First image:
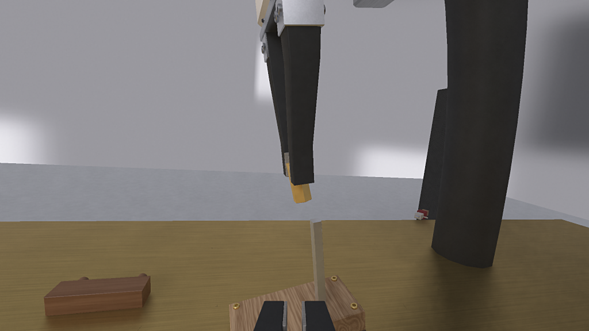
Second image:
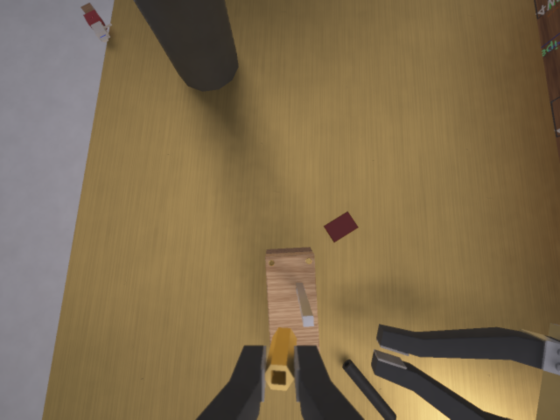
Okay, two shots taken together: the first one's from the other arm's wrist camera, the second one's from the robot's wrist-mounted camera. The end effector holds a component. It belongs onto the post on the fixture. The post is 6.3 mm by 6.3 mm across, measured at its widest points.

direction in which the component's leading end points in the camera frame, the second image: [0.11, -0.10, 0.99]
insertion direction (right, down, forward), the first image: [0.08, 0.98, 0.20]
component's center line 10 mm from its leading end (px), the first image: (300, 187)

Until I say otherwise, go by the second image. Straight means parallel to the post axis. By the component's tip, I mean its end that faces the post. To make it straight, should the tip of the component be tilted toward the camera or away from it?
The tip should be tilted 5.0° away from the camera.

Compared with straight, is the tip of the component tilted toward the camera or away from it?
The tip is tilted 5.0° toward the camera.
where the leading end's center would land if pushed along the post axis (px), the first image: (303, 213)
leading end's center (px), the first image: (302, 200)
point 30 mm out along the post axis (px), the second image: (315, 350)
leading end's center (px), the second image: (284, 337)
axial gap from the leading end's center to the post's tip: 10.3 mm

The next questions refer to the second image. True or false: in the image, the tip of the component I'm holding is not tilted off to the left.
True

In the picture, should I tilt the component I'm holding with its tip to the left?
Yes
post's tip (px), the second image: (308, 321)
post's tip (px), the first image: (315, 220)
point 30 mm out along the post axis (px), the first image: (312, 177)
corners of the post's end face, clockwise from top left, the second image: (302, 316), (313, 315), (314, 326), (303, 326)
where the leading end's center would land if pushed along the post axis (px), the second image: (284, 328)

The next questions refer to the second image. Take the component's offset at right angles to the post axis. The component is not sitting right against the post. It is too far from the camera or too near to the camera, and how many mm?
Too far from the camera, by 2.2 mm.

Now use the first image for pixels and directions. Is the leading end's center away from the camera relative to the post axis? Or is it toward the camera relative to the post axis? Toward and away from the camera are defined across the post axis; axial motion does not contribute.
away

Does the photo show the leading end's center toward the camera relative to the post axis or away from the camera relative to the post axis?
away
